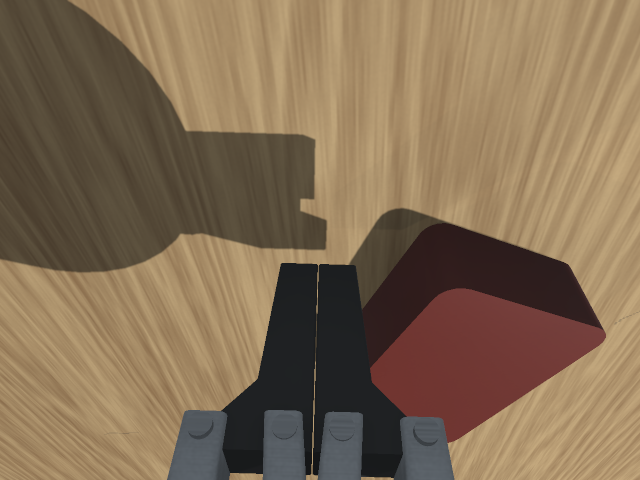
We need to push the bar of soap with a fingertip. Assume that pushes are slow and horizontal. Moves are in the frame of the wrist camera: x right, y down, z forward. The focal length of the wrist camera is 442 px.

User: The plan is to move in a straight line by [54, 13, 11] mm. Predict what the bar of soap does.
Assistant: It slides, and turns clockwise by about 45° (seen from above).

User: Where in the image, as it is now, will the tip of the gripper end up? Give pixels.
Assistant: [506, 322]

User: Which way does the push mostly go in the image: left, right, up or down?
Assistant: right

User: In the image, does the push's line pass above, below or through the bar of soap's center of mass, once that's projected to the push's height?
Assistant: Above it

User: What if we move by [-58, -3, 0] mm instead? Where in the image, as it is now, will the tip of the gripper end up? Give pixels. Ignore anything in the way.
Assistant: [97, 266]

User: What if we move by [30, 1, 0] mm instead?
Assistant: [431, 283]
